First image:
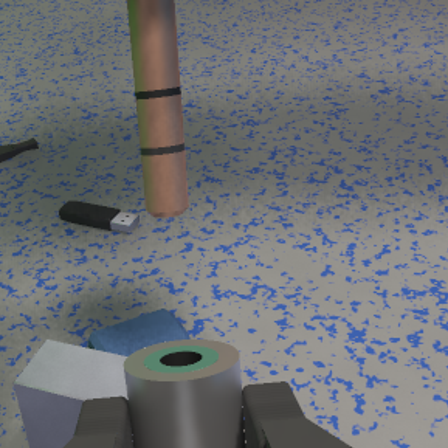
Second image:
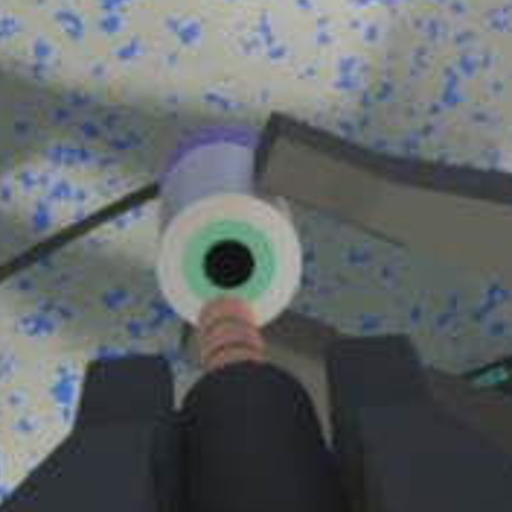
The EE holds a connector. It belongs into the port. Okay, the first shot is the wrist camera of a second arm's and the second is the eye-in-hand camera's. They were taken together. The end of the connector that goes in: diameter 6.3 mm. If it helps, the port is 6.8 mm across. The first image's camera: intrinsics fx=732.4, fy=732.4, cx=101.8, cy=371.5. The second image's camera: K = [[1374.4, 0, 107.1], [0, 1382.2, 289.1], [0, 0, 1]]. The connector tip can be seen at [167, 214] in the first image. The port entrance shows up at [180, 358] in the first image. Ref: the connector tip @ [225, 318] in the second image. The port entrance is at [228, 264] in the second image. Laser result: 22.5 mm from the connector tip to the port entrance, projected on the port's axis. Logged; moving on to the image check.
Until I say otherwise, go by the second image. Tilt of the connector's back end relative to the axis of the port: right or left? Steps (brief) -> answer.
Leading end at [225, 318]
30 mm back along its center line: [246, 426]
If it were straight, that would be at [236, 427]
The difference has a component of 10.1 px right
At about 11.12 px/mm, that's 10.1 / 11.12 = 0.9 mm
Its back end leans asin(0.9 / 30) = 2° that way, so its leading end points left
So: right
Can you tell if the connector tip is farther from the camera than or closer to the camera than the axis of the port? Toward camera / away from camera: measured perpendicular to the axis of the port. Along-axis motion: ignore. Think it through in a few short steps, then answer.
The second image: leading end at [225, 318], port at [228, 264]
The first image: leading end at [167, 214], port at [180, 358]
Let g be the gap along the axis, d the offset away from the second image's camera, and s the offset to the right in the second image
s ≈ -1.1 mm
In the second image it looks 5.9 mm out along the axis: 0.29 g + 0.96 d + 0.01 s = 5.9
In the first image it looks 21.5 mm out along the axis: 0.94 g - 0.17 d - 0.31 s = 21.5
Solving: g = 22.4 mm, d = -0.6 mm
So: closer
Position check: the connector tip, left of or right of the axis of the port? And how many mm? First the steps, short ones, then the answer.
Leading end at [225, 318], port at [228, 264]
Gap along the axis ≈ 22.5 mm
Pushed straight in, it lands at [219, 260]
Its miss has a component of 8.6 px left
Scale that way ≈ 7.93 px/mm
Offset = 8.6 / 7.93 = 1.1 mm
So: 1.1 mm left
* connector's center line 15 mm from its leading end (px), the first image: [159, 107]
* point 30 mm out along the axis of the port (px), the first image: [162, 163]
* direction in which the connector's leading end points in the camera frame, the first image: [0.11, 0.92, 0.38]
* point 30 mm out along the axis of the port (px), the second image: [238, 346]
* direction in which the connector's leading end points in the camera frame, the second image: [0.02, -0.30, 0.95]
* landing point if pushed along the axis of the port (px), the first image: [181, 356]
